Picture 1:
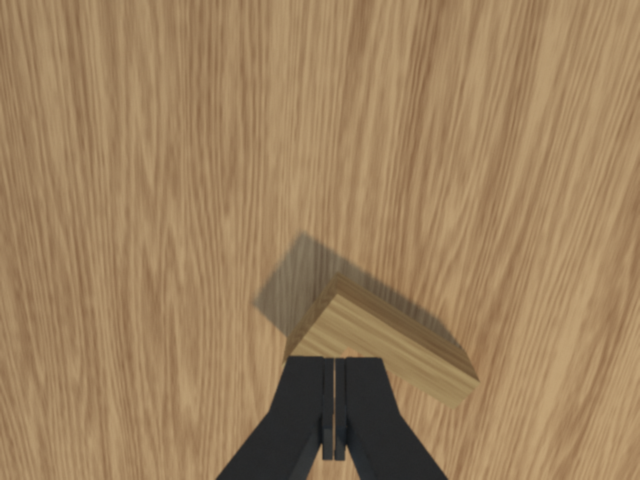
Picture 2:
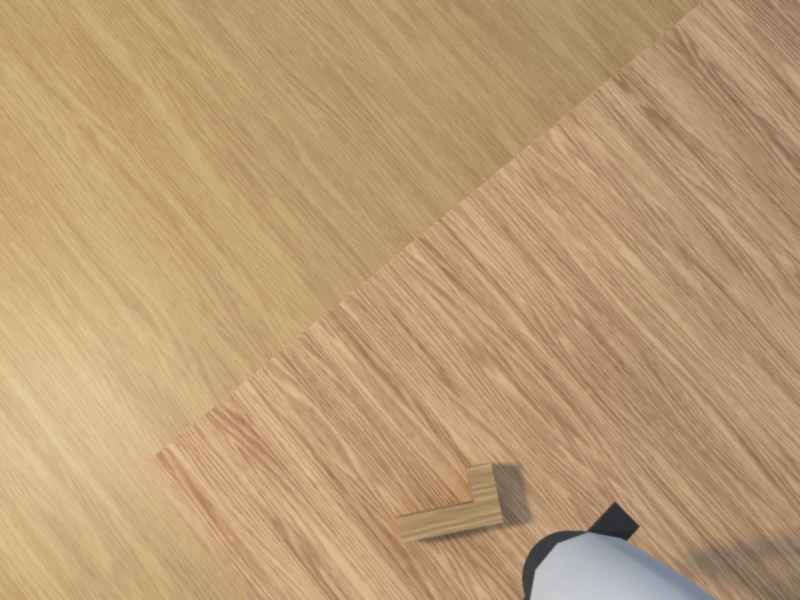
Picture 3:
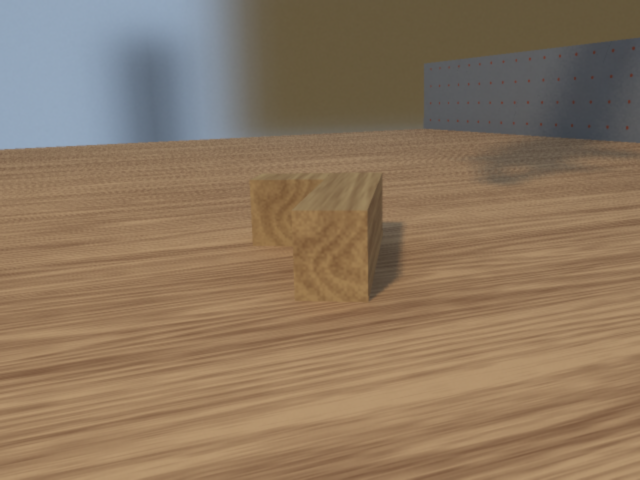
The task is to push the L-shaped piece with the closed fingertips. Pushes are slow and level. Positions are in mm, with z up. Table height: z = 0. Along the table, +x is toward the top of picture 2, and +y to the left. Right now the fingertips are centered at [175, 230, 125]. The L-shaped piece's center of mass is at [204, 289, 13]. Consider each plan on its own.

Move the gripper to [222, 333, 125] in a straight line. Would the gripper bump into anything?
No.

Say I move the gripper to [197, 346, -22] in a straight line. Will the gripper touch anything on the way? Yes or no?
Yes

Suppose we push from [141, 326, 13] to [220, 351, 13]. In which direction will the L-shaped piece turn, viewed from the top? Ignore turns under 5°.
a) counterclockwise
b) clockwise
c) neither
b

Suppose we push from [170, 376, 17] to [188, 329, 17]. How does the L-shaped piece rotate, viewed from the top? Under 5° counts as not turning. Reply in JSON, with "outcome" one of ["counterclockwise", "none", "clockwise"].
{"outcome": "none"}

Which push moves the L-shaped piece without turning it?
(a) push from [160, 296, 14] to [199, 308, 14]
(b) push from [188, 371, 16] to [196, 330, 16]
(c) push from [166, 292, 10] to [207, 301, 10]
(b)

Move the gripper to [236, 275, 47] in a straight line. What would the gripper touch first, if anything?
Nothing

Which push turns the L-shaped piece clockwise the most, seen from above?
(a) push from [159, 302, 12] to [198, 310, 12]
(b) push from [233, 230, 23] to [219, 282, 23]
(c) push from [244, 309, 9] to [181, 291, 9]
(a)
